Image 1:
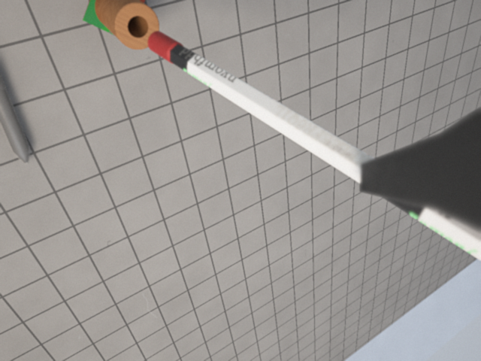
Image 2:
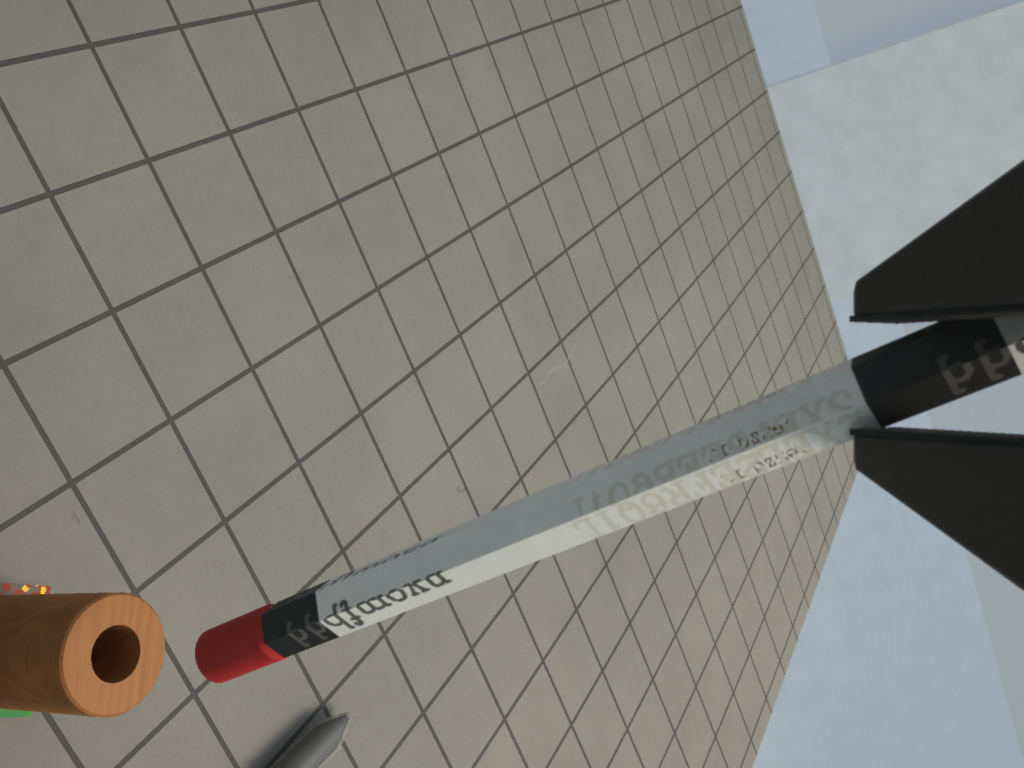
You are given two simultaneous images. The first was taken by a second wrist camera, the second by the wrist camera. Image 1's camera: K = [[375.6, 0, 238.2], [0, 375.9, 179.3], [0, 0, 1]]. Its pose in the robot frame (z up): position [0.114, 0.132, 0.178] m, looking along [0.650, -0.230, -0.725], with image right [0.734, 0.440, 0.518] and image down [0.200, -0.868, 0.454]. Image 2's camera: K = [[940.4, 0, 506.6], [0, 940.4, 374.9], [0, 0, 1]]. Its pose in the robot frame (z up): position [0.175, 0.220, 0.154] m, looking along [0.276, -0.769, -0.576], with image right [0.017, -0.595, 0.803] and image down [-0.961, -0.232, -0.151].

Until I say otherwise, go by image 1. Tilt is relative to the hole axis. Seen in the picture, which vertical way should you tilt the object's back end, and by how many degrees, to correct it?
Up, 8°
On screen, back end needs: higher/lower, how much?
Higher, 8°
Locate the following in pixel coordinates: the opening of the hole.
(138, 27)
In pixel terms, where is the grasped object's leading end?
(155, 40)
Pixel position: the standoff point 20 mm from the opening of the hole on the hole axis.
(153, 39)
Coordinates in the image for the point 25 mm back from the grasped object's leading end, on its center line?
(196, 65)
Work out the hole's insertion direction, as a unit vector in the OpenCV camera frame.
[-0.48, -0.52, 0.71]
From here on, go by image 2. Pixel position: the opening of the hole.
(116, 653)
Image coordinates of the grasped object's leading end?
(212, 657)
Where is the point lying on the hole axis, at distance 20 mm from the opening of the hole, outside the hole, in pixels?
(202, 656)
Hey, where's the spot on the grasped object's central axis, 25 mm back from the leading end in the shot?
(337, 606)
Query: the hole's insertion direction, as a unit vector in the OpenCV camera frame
[-0.85, 0.13, 0.52]
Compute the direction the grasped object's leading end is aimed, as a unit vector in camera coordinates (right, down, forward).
[-0.80, 0.40, 0.44]
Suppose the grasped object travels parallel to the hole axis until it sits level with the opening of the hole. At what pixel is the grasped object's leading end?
(116, 654)
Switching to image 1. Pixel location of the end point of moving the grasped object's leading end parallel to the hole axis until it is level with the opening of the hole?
(137, 27)
